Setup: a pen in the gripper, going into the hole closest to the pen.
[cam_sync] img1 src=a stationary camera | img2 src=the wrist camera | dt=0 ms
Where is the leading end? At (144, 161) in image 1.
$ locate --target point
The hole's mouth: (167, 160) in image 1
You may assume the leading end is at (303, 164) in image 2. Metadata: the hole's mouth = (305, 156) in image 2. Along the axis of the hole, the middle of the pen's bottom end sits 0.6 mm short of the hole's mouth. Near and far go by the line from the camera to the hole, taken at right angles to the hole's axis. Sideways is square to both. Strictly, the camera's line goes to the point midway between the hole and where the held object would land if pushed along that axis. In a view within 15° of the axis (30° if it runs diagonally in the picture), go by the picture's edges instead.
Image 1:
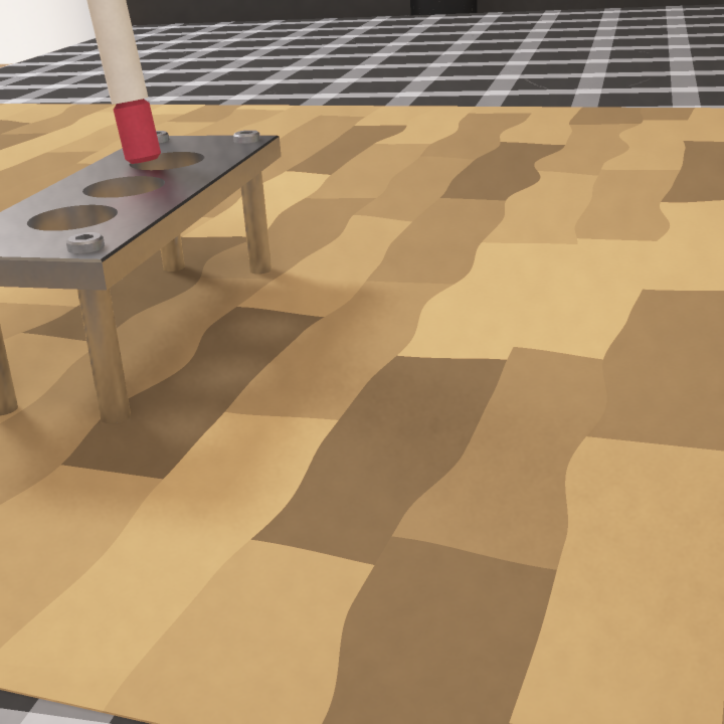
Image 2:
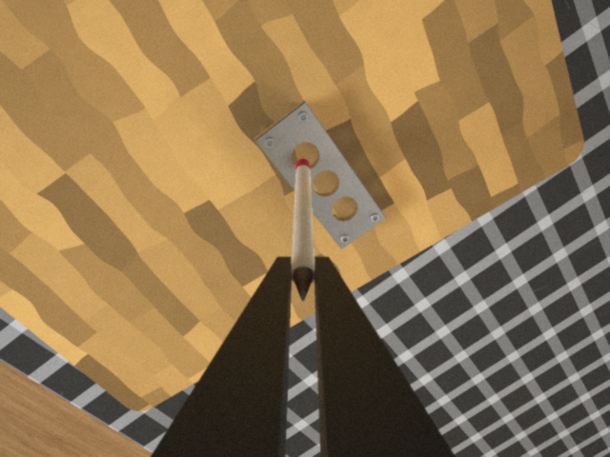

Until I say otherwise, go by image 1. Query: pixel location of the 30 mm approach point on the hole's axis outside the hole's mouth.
(145, 7)
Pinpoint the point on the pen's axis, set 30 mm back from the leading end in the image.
(108, 7)
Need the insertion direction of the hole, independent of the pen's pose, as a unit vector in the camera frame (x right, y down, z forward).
[0.06, 0.91, 0.41]
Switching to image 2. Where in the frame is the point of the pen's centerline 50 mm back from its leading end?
(303, 201)
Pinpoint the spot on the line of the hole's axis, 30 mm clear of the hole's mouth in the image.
(316, 174)
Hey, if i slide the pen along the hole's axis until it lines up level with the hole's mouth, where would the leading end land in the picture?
(302, 164)
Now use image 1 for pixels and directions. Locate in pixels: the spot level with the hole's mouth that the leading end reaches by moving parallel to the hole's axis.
(144, 163)
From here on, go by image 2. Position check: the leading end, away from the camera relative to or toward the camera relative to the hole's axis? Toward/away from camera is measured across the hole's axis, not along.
away
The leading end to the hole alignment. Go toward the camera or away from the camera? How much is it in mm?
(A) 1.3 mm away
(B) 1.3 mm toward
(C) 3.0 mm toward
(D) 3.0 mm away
C
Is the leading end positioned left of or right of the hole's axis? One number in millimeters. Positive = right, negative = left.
-3.5
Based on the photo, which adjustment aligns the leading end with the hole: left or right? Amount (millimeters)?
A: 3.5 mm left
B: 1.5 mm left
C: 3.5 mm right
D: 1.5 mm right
C
